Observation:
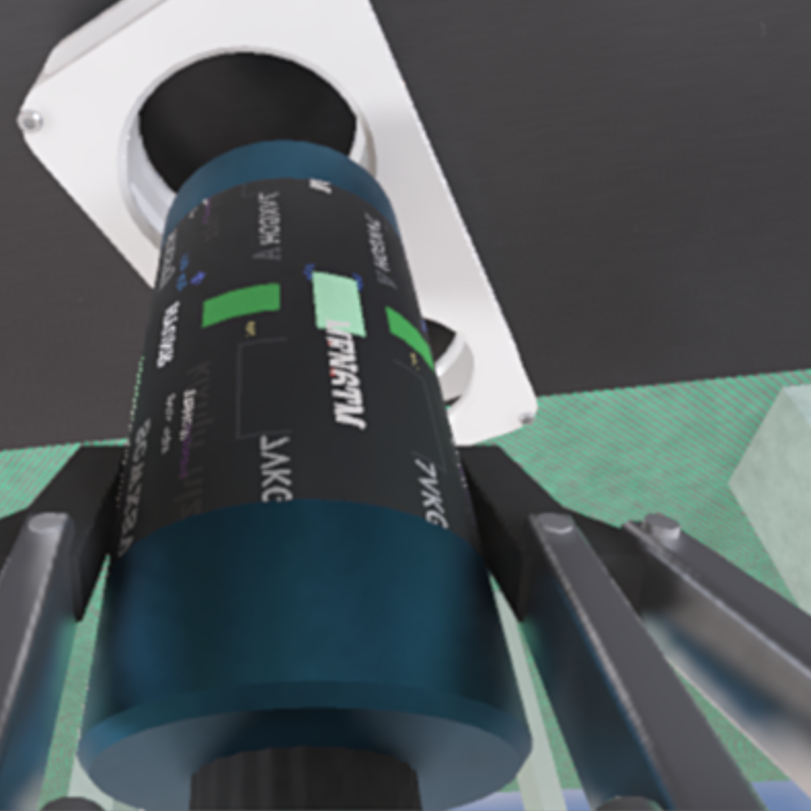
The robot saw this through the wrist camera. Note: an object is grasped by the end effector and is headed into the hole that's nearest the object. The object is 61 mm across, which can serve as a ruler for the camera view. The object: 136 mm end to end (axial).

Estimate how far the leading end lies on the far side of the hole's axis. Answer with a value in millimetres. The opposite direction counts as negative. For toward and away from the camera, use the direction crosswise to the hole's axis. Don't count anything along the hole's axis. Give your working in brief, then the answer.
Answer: Leading end at x=280, y=246, hole at x=246, y=180
Gap along the axis ≈ 18.1 mm
Pushed straight in, it lands at x=278, y=208
Its miss has a component of 28.9 px to the far side
Scale that way ≈ 3.21 px/mm
Offset = 28.9 / 3.21 = 9.0 mm
Answer: +9.0

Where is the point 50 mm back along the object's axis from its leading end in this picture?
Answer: x=286, y=385

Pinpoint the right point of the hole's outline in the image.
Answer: x=368, y=179

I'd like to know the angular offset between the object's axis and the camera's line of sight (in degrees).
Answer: 35°
